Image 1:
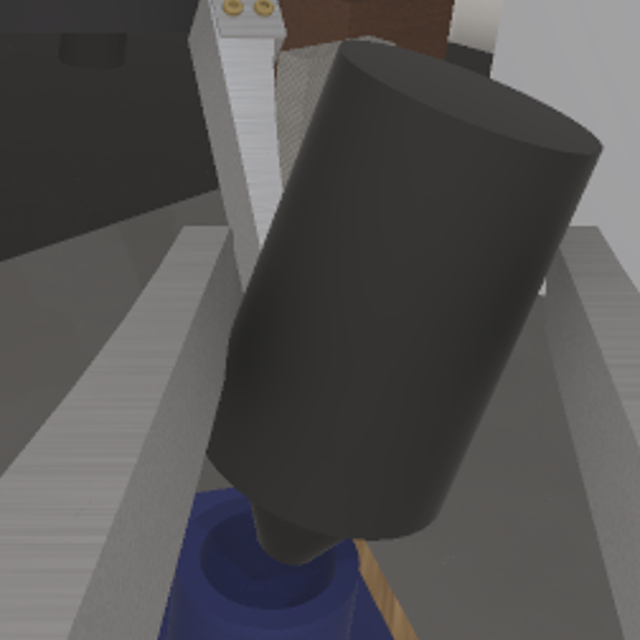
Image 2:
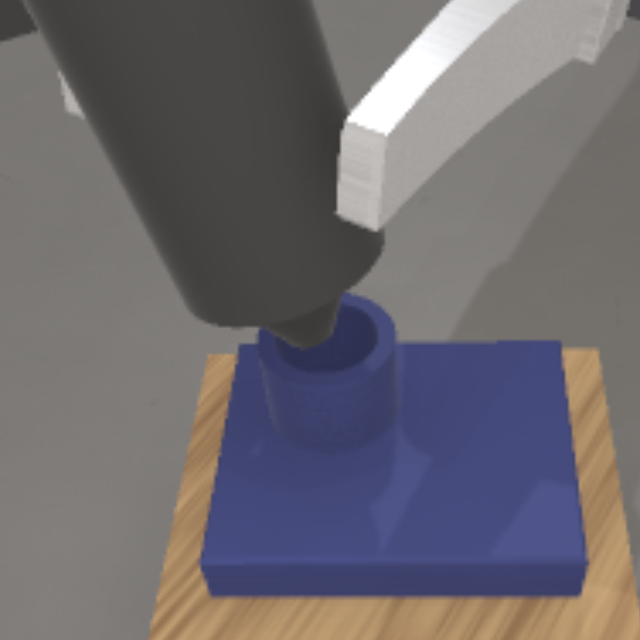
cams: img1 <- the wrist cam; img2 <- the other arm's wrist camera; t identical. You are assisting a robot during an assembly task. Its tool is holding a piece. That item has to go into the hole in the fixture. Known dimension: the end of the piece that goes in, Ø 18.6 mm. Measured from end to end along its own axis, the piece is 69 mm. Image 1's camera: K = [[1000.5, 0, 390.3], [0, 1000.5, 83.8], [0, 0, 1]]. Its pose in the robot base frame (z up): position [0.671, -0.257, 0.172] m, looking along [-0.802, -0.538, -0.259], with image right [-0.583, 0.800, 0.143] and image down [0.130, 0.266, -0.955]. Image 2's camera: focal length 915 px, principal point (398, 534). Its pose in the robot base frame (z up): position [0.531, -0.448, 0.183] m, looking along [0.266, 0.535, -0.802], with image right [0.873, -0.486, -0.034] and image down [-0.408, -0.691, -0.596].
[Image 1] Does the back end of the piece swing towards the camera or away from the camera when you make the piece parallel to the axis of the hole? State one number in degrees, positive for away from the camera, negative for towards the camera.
-3

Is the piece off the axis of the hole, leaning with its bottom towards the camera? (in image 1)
yes

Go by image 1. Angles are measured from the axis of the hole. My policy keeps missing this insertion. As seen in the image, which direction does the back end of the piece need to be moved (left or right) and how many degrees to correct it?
Left, 13 degrees

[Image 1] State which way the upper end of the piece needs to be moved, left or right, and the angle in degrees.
Left, 13 degrees

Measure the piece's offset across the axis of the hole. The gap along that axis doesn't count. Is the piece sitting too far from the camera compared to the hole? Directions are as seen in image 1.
Yes
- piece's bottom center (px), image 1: (286, 542)
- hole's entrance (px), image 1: (268, 556)
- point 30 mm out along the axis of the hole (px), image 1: (294, 365)
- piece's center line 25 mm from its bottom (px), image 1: (349, 390)
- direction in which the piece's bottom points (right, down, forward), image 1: [-0.36, 0.91, 0.20]
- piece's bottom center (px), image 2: (311, 332)
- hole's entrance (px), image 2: (326, 337)
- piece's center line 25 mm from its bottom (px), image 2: (260, 210)
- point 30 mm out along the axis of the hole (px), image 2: (307, 188)
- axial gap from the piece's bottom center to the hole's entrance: 1.4 mm
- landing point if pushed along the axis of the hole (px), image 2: (312, 338)
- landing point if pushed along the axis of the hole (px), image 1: (285, 551)

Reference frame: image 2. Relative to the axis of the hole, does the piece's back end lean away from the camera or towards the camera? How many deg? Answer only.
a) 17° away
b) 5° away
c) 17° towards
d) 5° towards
b

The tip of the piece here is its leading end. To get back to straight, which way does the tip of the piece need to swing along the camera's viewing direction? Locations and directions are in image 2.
Away from the camera
